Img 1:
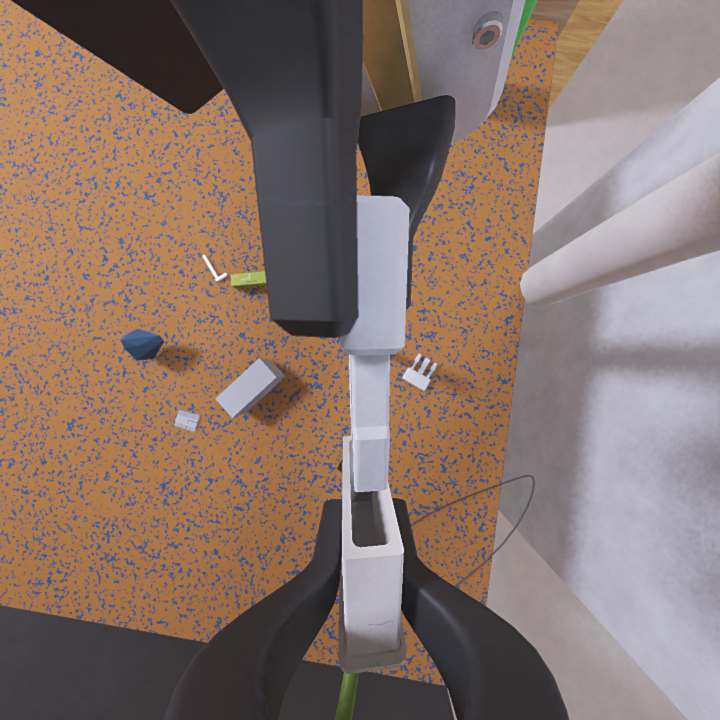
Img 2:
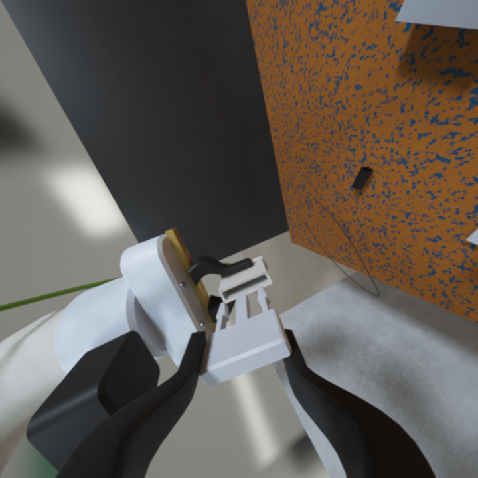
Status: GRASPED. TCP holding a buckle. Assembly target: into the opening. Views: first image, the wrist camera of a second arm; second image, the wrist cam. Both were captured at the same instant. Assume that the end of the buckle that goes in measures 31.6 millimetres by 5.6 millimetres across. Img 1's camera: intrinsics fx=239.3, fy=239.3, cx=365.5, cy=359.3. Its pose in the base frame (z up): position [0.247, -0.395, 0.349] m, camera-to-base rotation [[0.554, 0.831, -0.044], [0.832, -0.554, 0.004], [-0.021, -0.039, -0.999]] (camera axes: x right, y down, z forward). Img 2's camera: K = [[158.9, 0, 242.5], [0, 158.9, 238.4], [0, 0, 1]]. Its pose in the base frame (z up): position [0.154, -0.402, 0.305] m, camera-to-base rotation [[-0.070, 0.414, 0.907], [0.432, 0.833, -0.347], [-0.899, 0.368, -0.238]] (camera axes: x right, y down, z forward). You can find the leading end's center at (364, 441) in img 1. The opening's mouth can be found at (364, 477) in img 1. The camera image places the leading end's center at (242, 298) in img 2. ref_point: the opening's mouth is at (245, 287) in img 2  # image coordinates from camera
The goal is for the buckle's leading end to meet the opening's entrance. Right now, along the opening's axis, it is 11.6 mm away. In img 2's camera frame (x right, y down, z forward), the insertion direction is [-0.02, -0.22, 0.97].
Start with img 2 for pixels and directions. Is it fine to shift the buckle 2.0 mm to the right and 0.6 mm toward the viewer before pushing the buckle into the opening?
Yes. It's already straight, so go ahead.
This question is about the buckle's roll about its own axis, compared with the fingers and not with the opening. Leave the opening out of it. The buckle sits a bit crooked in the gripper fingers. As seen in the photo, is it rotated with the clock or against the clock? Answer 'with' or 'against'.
against
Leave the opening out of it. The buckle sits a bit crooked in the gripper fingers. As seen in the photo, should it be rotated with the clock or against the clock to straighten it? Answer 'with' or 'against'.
with
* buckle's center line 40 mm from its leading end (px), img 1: (362, 245)
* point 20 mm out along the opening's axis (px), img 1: (364, 402)
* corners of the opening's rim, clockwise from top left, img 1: (348, 439), (371, 438), (392, 544), (352, 548)
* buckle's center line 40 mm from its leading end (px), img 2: (244, 360)
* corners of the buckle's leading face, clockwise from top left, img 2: (220, 303), (261, 285), (265, 293), (224, 310)
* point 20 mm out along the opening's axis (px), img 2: (246, 305)
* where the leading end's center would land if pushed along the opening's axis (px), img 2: (242, 288)
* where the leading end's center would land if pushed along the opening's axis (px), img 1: (364, 484)
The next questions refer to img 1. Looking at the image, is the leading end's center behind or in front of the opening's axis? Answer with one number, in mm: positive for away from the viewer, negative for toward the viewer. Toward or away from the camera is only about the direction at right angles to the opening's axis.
-2.1
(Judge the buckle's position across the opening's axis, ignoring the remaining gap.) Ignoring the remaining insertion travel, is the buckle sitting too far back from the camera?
No.
